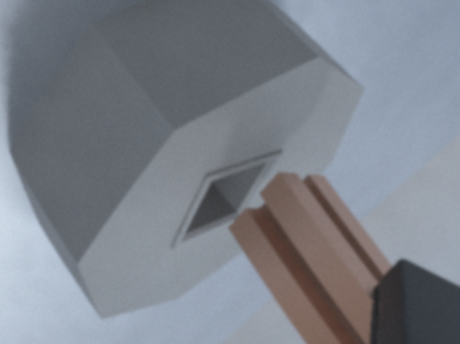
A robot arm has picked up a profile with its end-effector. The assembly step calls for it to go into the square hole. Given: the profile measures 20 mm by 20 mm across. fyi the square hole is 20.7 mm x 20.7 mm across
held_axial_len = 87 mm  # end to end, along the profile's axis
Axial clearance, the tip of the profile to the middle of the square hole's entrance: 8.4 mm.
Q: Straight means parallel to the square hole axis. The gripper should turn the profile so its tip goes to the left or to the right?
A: So the tip goes to the left.

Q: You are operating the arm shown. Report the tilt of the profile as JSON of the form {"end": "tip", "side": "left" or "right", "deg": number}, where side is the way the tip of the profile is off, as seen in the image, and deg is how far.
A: {"end": "tip", "side": "right", "deg": 7}

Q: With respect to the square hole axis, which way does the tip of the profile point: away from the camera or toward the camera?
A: Away

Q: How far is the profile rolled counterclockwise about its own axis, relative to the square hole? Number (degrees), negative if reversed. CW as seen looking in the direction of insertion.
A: -15

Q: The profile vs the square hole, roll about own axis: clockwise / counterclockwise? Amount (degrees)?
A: Clockwise, 15°

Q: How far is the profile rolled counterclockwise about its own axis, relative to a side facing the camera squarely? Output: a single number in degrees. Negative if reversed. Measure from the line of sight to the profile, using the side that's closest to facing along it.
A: +28

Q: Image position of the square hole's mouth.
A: (227, 200)

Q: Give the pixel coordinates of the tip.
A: (277, 200)

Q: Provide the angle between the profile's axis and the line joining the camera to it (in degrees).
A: 68°

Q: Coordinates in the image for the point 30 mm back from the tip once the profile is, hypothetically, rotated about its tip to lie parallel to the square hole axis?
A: (359, 289)

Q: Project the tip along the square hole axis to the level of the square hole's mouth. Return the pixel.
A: (255, 176)

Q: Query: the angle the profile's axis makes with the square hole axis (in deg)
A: 9°
